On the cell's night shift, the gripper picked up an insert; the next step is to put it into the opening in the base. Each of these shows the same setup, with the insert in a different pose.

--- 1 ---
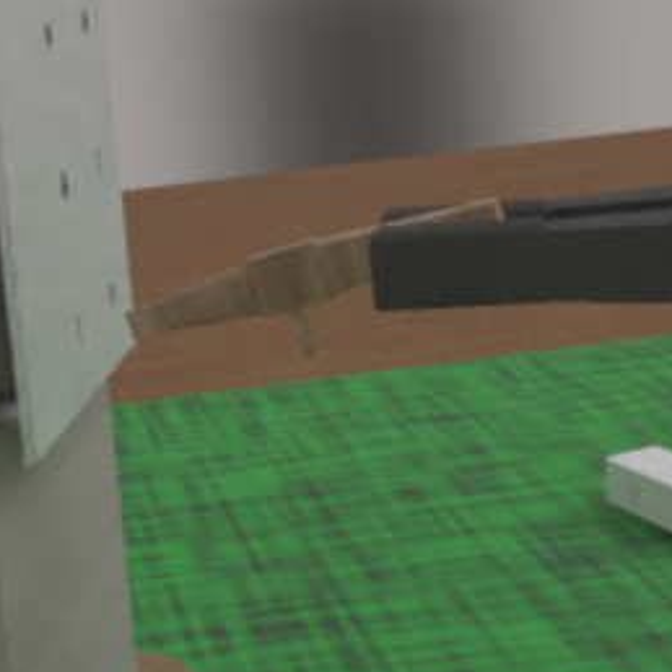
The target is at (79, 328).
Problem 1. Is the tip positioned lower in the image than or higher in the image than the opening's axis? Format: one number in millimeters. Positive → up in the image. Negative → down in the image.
+0.1
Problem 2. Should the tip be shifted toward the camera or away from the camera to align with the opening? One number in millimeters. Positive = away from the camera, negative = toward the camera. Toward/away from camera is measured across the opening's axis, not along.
-2.7
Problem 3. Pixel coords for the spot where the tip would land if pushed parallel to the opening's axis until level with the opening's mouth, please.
(84, 327)

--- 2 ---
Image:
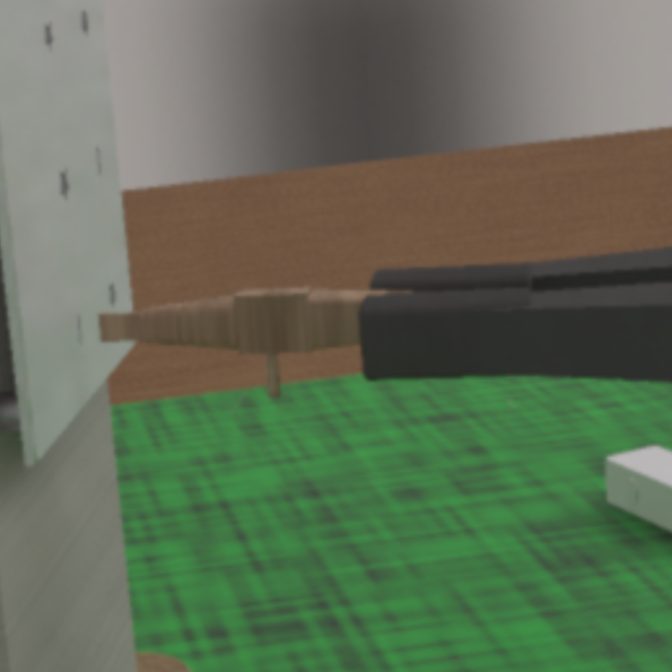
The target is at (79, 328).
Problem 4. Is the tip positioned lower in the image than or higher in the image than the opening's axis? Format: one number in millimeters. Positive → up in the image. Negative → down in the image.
0.0
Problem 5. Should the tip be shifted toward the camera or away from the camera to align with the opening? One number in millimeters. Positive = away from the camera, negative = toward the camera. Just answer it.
0.0
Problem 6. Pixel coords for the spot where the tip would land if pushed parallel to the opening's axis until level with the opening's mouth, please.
(79, 328)

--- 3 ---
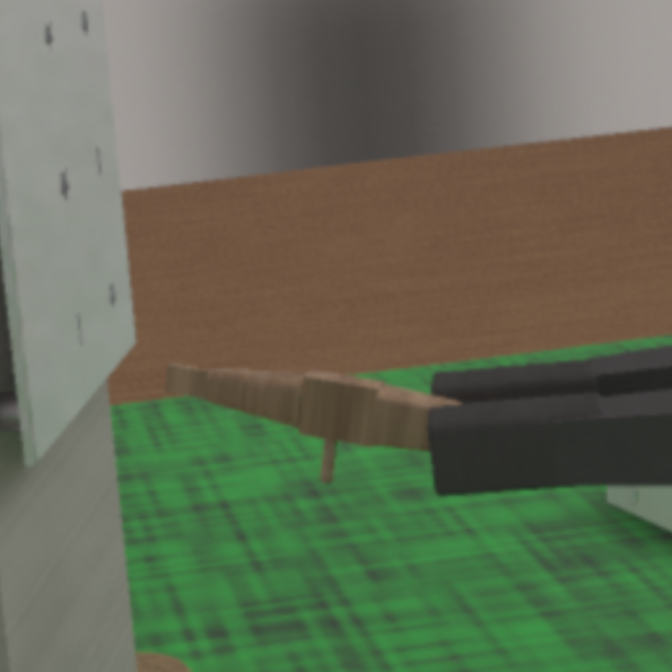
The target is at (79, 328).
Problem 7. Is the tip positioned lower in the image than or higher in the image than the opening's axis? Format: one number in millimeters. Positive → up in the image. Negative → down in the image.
-7.1
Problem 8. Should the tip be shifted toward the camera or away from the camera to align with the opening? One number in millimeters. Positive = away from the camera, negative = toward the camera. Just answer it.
-1.5
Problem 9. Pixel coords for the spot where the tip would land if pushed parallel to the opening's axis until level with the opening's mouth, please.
(84, 380)

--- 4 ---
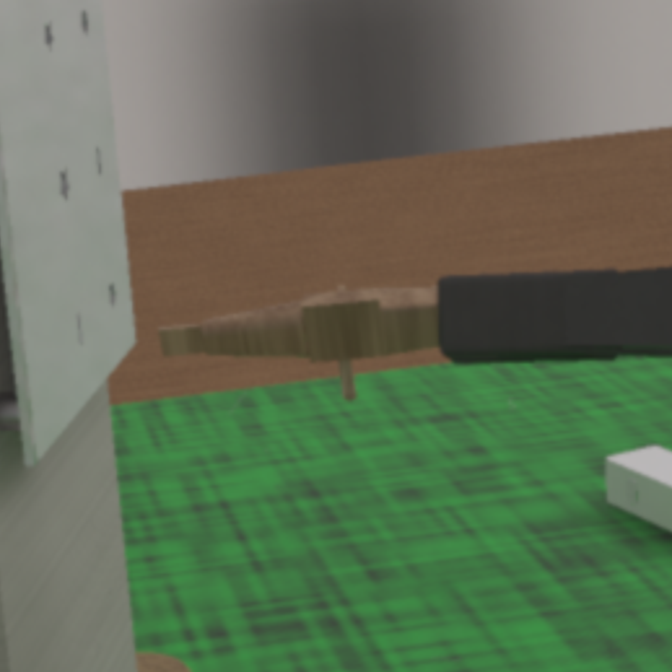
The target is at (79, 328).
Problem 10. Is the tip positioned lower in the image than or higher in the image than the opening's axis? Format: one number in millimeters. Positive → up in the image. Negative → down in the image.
-2.2
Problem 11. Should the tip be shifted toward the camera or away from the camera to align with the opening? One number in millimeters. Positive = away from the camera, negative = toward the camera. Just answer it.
+8.5
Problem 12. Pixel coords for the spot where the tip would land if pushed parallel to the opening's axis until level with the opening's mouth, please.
(63, 345)

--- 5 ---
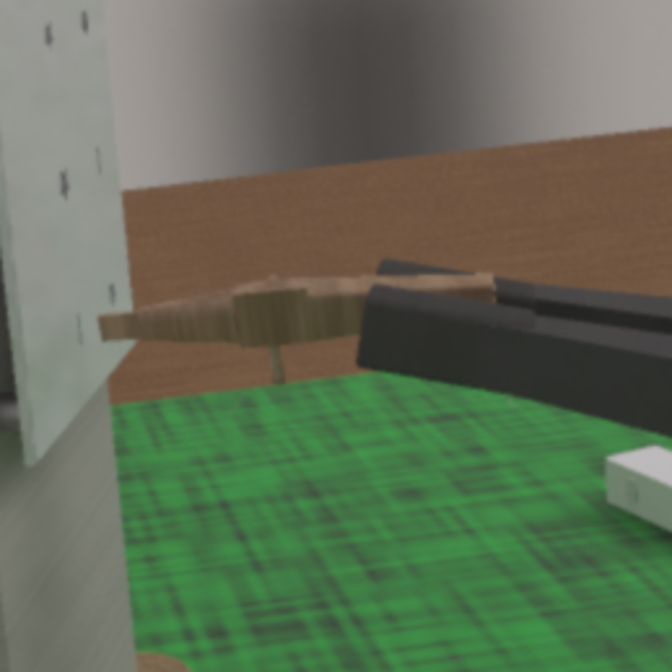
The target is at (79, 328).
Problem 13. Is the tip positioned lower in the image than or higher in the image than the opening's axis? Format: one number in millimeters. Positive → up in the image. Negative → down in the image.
0.0
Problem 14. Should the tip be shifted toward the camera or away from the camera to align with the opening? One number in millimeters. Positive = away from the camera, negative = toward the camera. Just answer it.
0.0
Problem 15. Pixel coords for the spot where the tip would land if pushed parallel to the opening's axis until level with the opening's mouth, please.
(79, 329)

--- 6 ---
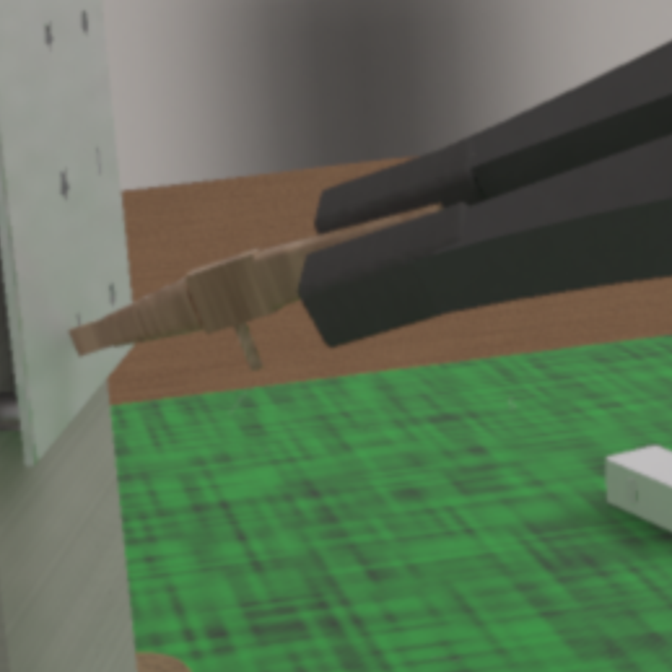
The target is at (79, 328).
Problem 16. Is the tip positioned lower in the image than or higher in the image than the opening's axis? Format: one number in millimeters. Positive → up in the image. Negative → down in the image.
-1.9
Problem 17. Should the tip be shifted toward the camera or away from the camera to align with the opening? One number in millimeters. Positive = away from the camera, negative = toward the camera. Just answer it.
+5.7
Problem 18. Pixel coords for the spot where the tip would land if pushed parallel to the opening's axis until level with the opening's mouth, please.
(68, 343)

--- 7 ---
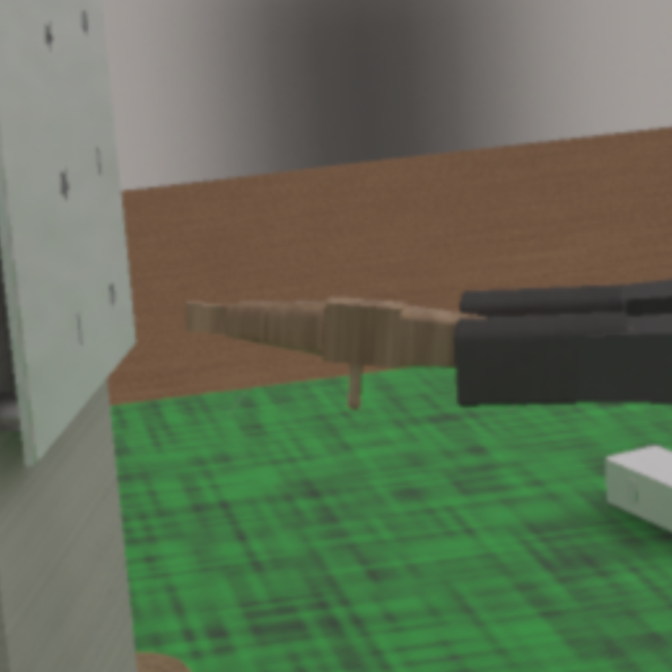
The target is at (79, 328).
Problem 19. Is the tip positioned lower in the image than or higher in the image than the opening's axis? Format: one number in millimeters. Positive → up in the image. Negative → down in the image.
+1.1
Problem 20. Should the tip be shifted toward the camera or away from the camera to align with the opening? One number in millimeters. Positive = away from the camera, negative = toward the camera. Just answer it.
-0.5
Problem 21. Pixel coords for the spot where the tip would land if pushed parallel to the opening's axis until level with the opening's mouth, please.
(80, 320)
